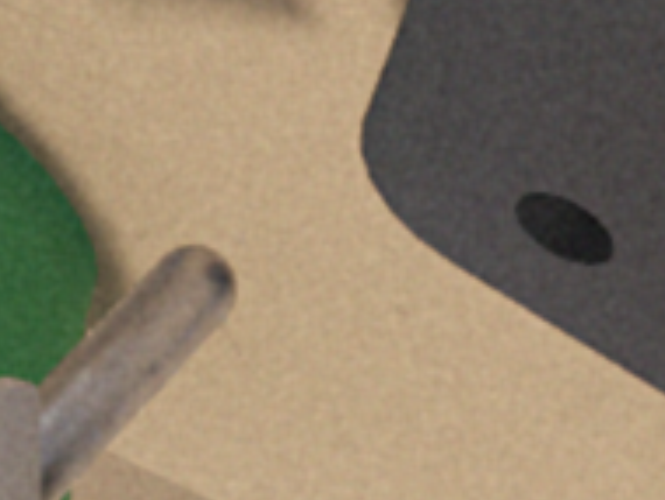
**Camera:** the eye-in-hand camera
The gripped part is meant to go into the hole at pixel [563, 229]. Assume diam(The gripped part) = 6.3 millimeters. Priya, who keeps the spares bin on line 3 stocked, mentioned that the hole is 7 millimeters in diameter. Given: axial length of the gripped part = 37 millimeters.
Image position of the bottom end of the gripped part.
(222, 257)

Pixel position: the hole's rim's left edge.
(518, 199)

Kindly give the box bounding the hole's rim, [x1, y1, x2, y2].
[515, 192, 613, 265]

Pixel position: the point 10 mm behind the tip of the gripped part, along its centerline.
(126, 359)

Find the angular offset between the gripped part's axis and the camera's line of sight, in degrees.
73.5

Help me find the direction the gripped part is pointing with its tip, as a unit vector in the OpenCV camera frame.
[0.68, -0.65, 0.34]

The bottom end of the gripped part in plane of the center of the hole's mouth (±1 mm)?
No

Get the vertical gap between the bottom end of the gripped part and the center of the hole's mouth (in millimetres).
10.9

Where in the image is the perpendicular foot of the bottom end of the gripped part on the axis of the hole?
(489, 354)

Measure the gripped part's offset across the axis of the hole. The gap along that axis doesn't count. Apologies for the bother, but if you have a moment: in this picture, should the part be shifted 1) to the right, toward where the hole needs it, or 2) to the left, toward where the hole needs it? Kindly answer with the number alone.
1

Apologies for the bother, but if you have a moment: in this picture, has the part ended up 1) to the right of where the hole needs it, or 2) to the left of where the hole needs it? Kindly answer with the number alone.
2

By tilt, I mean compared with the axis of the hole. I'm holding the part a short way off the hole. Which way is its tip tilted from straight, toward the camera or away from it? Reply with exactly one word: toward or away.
toward

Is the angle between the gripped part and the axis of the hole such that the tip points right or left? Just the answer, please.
Right

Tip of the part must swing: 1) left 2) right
1

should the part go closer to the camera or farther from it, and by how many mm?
closer to the camera, 10.5 mm

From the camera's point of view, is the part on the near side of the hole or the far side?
The far side.
